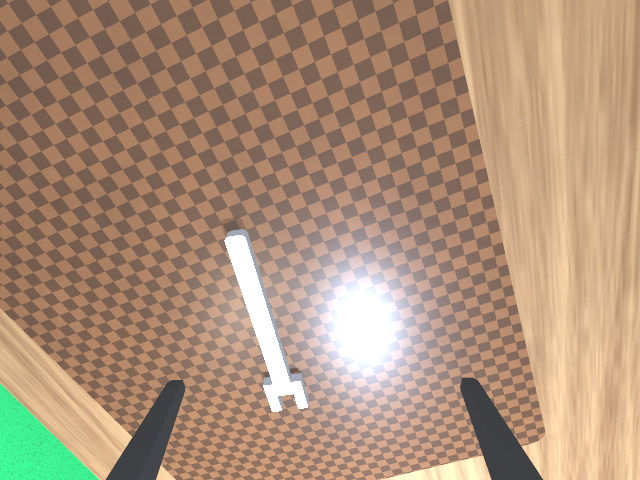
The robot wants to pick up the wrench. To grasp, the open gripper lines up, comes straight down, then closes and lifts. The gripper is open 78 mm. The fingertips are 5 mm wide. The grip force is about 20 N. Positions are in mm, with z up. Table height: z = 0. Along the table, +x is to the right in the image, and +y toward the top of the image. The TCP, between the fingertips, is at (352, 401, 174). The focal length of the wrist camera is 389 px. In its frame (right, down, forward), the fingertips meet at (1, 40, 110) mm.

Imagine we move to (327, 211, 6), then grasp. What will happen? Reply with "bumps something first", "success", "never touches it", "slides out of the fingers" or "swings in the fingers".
success

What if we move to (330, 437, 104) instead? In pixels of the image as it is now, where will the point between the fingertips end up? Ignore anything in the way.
(264, 176)

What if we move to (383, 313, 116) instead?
(381, 412)

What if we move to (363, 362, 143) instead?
(349, 388)

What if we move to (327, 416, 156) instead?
(240, 299)

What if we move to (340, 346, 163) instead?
(290, 460)

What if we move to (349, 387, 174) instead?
(310, 415)

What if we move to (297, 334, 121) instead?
(207, 391)
